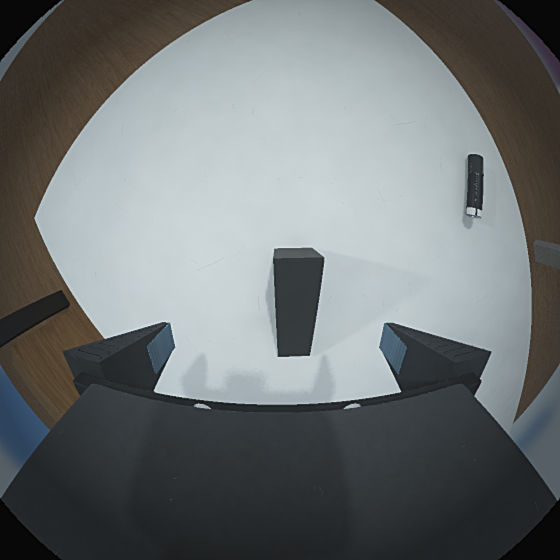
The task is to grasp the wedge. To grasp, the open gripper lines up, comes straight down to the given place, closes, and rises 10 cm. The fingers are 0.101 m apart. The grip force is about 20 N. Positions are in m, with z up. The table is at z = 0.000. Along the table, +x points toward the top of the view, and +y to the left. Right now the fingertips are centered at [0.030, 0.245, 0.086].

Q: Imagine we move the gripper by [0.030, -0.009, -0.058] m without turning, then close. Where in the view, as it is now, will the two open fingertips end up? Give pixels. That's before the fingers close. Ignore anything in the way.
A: [215, 254] and [362, 255]

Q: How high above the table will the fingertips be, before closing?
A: 0.028 m

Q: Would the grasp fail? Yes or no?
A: No
